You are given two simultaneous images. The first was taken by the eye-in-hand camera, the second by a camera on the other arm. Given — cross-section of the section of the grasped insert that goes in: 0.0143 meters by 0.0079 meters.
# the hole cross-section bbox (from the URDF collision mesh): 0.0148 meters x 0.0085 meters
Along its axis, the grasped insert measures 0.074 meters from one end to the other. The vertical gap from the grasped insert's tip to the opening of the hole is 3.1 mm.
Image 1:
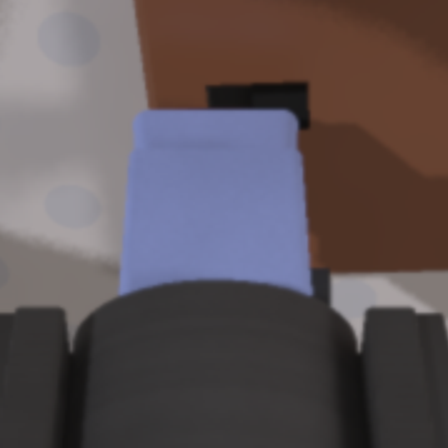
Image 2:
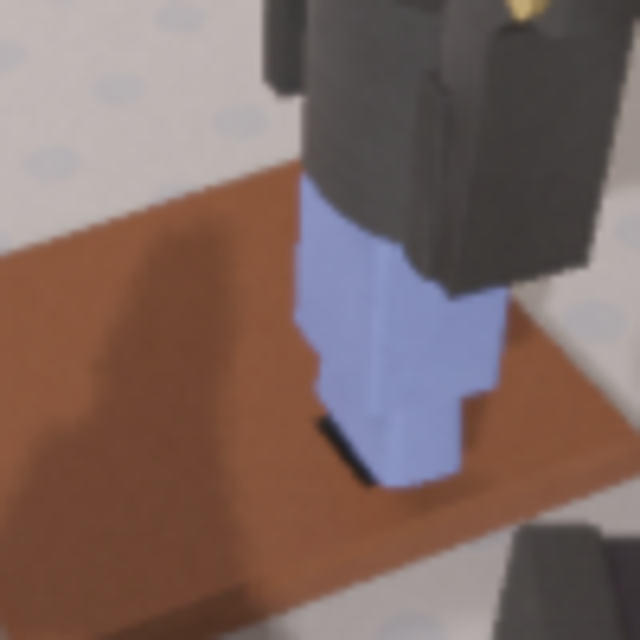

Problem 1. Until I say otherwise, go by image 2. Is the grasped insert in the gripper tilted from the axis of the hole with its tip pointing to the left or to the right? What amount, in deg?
left, 1.0°

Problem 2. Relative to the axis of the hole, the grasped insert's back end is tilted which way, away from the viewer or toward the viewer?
away

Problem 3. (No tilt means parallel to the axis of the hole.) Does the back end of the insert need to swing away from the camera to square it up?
No

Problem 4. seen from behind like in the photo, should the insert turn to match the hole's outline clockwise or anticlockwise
anticlockwise

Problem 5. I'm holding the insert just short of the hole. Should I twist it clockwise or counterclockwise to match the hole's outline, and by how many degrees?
Counterclockwise, 4.6 degrees.

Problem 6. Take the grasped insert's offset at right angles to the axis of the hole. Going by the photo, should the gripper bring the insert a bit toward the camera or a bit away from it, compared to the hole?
A bit away from the camera, 5.5 mm.

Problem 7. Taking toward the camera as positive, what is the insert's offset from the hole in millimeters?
5.5 mm

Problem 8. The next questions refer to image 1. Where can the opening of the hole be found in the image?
(258, 107)

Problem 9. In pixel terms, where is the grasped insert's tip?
(215, 118)

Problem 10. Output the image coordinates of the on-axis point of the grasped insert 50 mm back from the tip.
(215, 384)

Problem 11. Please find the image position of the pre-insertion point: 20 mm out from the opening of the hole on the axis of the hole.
(254, 193)

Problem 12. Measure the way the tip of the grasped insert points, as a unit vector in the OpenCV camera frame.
[0.00, -0.72, 0.69]

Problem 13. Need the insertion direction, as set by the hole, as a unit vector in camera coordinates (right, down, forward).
[0.05, -0.69, 0.72]

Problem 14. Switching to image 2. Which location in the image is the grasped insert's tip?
(385, 457)

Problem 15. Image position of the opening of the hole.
(365, 444)

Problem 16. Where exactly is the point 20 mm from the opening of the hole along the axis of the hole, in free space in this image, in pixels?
(371, 331)

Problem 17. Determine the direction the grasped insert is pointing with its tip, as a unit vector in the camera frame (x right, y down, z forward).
[0.03, 0.74, 0.67]

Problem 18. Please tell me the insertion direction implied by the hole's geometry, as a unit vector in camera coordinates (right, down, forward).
[0.06, 0.69, 0.72]

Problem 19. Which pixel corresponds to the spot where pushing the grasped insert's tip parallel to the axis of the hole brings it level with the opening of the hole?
(384, 474)

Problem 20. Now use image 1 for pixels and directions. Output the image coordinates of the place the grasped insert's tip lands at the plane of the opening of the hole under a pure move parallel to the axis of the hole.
(216, 105)
